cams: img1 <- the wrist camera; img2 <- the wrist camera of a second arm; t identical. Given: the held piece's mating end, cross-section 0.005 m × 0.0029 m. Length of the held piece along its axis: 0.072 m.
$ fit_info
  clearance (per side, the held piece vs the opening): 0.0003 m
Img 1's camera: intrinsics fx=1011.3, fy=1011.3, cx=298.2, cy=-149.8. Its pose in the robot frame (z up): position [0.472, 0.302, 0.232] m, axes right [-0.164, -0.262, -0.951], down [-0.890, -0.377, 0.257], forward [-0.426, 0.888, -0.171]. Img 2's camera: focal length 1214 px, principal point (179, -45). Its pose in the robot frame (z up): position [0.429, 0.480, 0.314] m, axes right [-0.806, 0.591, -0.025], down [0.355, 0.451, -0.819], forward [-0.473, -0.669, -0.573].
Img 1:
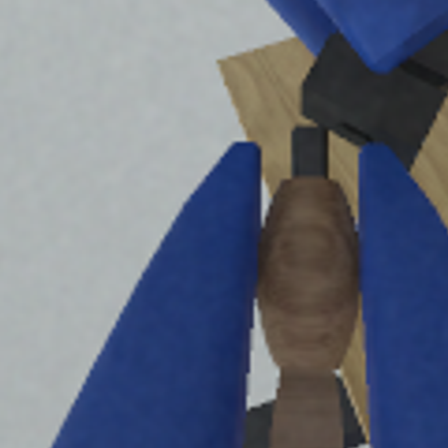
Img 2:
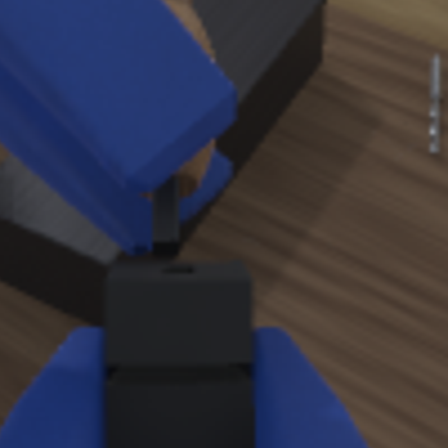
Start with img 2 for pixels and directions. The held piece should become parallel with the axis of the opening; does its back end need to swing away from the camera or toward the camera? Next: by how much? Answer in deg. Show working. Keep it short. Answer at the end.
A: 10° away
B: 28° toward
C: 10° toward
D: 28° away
If it were straight, the held piece would be seen about 84° from end-on
It's seen about 112° from end-on
Its back end leans 112 - 84 = 28° away from the camera, so its tip points toward the camera
Final answer: B

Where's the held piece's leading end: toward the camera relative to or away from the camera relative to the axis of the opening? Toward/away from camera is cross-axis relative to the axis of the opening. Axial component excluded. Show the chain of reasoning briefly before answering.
Img 2: tip at (165, 249), opening at (178, 270)
Img 1: tip at (310, 126), opening at (356, 131)
Let g be the gap along the axis, d the offset away from img 2's camera, and s the offset to the right in img 2
s ≈ -1.4 mm
In img 2 it looks 2.1 mm out along the axis: 0.99 g + 0.12 d = 2.1
In img 1 it looks -5.6 mm across the axis (right is positive): 1.0 d + 0.08 s = -5.6
Solving: g = 2.8 mm, d = -5.5 mm
Final answer: toward

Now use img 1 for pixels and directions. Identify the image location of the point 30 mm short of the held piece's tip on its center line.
(307, 380)

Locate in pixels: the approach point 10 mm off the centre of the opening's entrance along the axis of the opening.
(320, 199)

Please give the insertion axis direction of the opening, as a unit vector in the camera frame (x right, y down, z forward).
[0.49, -0.76, 0.43]

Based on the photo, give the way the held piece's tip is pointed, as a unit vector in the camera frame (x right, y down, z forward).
[0.02, -0.87, 0.49]

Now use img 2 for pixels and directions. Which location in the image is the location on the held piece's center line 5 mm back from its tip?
(165, 204)

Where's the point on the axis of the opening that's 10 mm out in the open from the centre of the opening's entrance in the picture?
(178, 176)

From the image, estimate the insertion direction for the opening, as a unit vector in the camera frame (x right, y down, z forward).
[0.00, 0.99, -0.14]

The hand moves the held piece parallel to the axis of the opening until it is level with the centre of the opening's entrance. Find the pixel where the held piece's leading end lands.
(165, 276)

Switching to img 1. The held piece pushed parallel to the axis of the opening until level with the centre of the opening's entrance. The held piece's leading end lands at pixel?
(320, 108)

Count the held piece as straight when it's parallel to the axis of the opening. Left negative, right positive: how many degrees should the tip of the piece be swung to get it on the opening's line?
28°

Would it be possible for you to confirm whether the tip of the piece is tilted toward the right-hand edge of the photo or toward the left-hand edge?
It is tilted toward the left-hand edge.

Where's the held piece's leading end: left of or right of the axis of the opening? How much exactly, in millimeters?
left, 5.7 mm
